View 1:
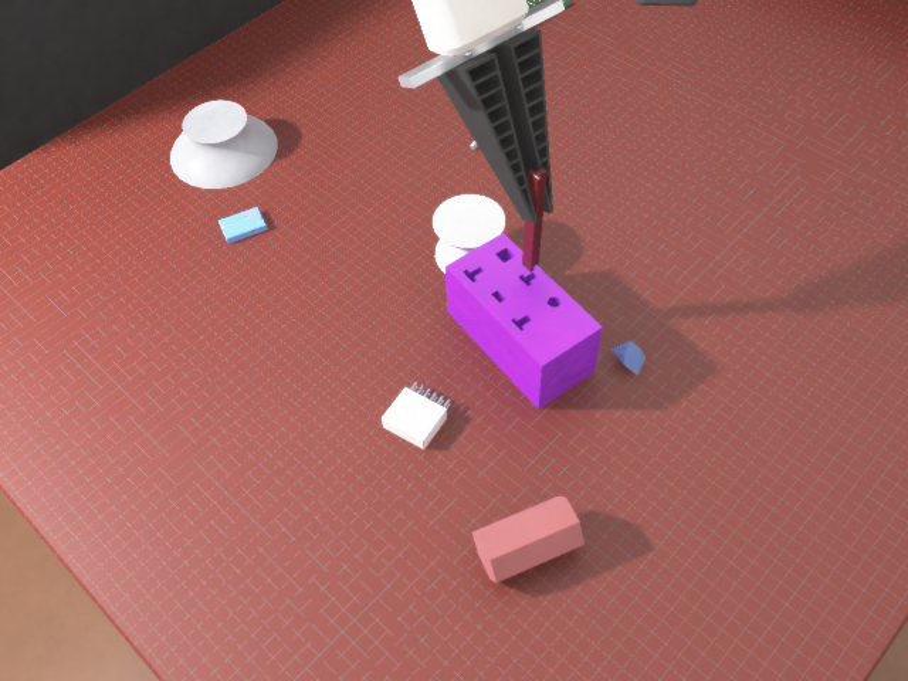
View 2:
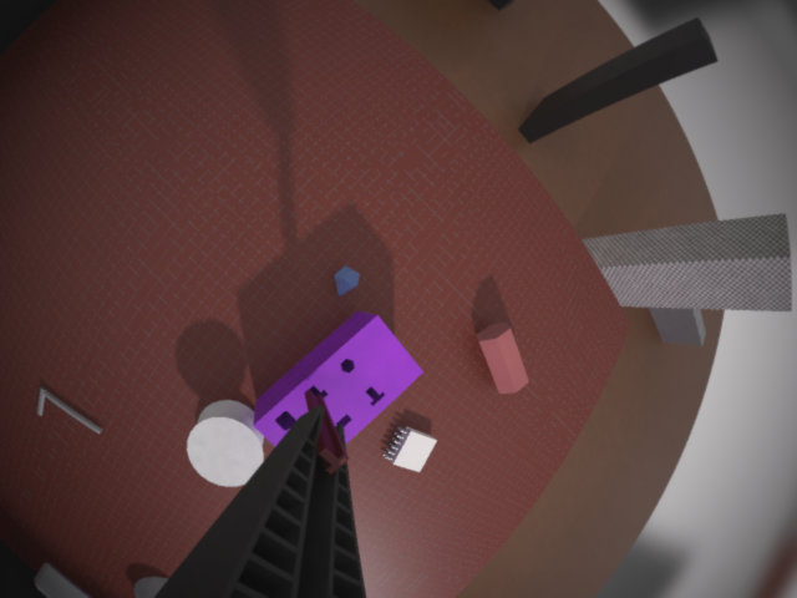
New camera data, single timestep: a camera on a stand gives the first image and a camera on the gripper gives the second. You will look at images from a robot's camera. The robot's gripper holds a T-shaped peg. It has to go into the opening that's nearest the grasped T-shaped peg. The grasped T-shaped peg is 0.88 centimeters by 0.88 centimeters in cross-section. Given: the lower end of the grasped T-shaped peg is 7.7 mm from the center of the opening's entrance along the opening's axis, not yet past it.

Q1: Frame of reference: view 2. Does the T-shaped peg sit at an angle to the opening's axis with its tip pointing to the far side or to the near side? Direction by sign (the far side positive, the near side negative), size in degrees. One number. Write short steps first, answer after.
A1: If it were straight, the T-shaped peg would be seen about 18° from end-on
It's seen about 17° from end-on
Its tail end leans 18 - 17 = 1° to the near side, so its tip points to the far side
Answer: +1
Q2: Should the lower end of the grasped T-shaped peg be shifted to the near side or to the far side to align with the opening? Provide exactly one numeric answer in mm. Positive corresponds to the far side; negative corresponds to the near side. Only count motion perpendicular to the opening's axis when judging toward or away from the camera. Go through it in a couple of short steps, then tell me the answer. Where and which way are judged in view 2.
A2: View 2: tip at (311, 396), opening at (316, 393)
View 1: tip at (531, 266), opening at (529, 278)
Let g be the gap along the axis, d the offset away from view 2's camera, and s the offset to the right in view 2
s ≈ -3.0 mm
In view 2 it looks 0.1 mm out along the axis: 0.31 g + 0.95 d + 0.02 s = 0.1
In view 1 it looks 7.7 mm out along the axis: 0.64 g - 0.28 d - 0.72 s = 7.7
Solving: g = 7.6 mm, d = -2.3 mm
Answer: +2.3
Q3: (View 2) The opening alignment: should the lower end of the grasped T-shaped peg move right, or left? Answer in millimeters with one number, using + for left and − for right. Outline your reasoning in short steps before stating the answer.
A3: Tip at (311, 396), opening at (316, 393)
Gap along the axis ≈ 7.7 mm
Pushed straight in, it lands at (310, 392)
Its miss has a component of 5.0 px left
Scale that way ≈ 1.7 px/mm
Offset = 5.0 / 1.7 = 2.9 mm
Answer: -2.9
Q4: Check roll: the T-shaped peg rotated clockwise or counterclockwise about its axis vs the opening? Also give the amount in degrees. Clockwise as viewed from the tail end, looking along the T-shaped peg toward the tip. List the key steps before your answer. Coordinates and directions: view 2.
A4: Across its tip, its midline runs from (306, 400) to (316, 391)
Matched to the opening, that would run from (306, 400) to (316, 391)
So it's rolled about 0°
Answer: 0 degrees
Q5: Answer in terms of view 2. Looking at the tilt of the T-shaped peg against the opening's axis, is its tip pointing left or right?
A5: right
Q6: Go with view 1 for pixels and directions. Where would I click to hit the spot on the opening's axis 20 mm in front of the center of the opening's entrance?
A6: (530, 257)
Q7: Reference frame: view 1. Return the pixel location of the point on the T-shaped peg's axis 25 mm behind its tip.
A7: (533, 238)
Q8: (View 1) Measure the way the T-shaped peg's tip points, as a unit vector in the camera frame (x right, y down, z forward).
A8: [0.02, 0.61, 0.79]
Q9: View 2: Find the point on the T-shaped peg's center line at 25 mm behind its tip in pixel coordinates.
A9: (315, 410)
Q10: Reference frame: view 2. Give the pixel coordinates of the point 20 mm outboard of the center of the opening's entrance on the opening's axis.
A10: (321, 404)
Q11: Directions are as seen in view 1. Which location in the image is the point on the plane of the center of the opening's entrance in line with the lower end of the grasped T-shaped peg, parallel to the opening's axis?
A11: (531, 273)
